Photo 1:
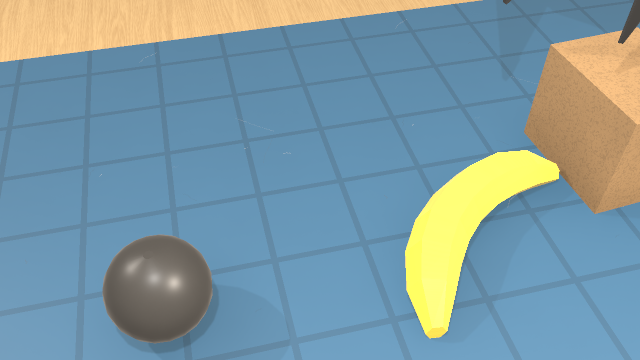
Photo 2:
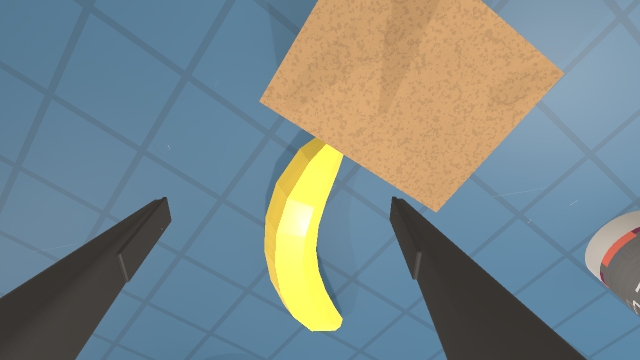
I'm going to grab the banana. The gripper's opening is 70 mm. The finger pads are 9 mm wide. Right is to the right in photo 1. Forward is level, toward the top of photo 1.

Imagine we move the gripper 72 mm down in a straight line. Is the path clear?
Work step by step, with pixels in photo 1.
Path of the gripper's tip: [562, 20] to [533, 113]
Height above the table: 112 mm to 40 mm
After 35 mm, a finger hits the box at [604, 85].
Answer: No.
